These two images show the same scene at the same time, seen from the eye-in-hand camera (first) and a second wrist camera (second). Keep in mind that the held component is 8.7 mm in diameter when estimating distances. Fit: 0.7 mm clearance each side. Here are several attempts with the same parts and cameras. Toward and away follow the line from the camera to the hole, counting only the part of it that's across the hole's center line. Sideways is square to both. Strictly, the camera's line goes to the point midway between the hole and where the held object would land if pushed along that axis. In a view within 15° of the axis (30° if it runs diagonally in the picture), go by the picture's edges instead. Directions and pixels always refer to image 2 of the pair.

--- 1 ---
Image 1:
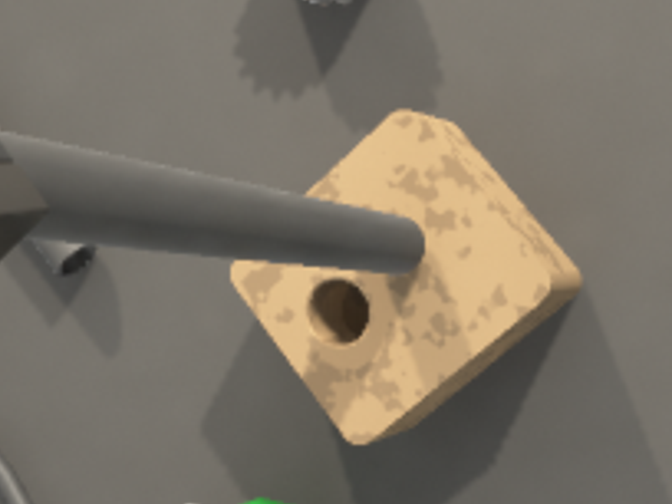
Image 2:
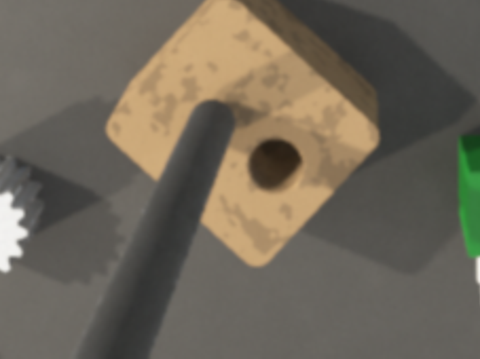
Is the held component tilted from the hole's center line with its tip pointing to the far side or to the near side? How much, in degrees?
near side, 2°
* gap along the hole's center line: 2 mm

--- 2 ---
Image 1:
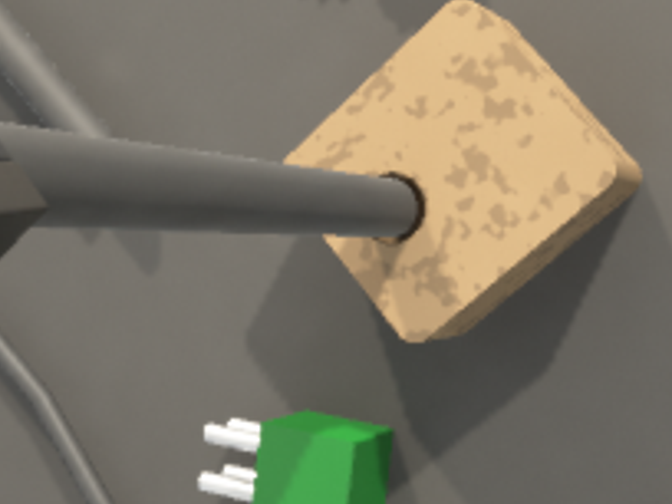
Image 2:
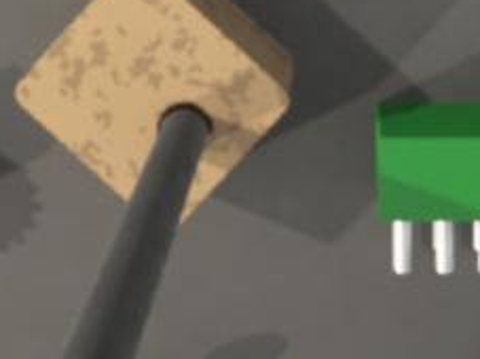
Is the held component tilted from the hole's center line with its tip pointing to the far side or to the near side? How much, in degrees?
0°
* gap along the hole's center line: 1 mm

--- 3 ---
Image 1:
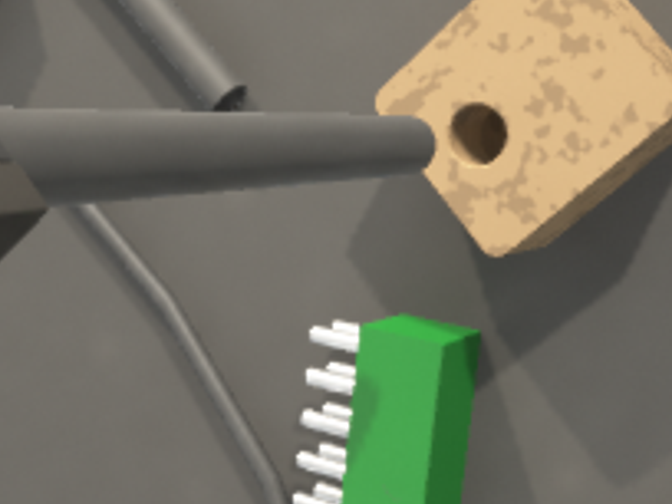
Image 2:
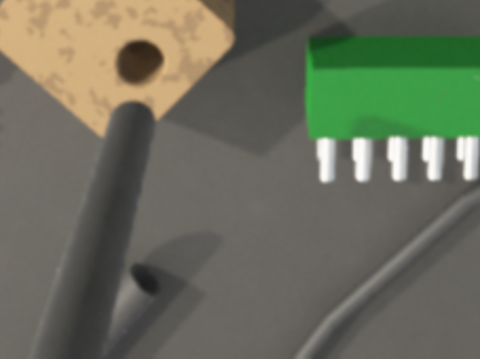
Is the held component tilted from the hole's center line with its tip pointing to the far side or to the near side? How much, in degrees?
far side, 4°
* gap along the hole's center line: 27 mm

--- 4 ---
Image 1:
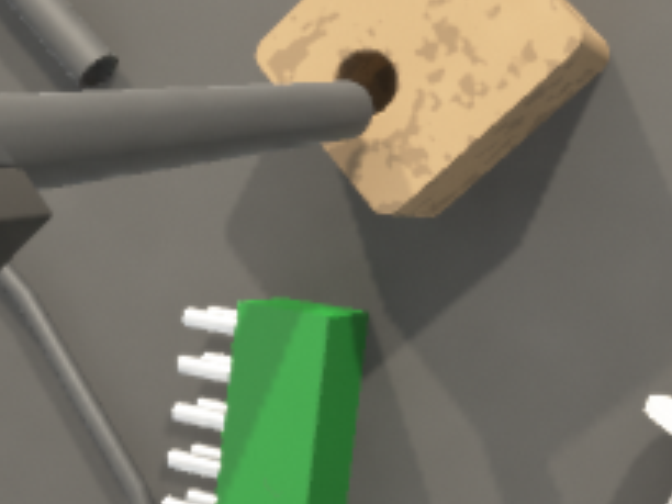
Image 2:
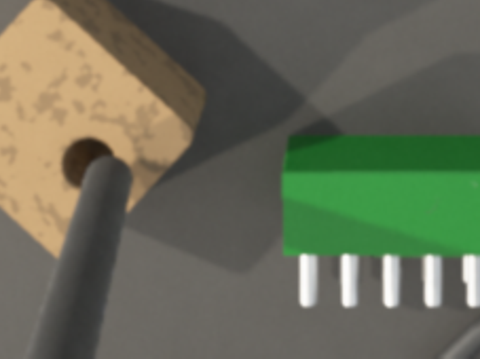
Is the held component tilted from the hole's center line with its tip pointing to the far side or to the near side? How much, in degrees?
far side, 7°
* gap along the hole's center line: 4 mm

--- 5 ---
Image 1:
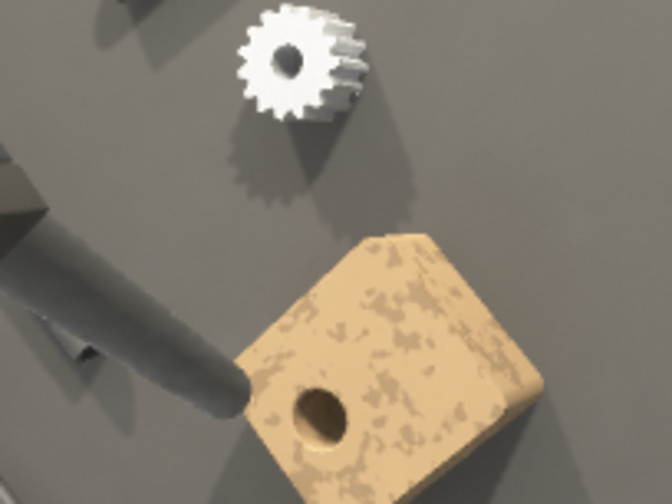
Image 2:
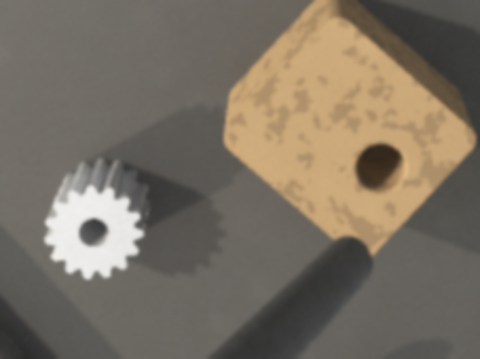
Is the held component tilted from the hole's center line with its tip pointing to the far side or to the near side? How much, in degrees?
far side, 18°
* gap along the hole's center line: 25 mm
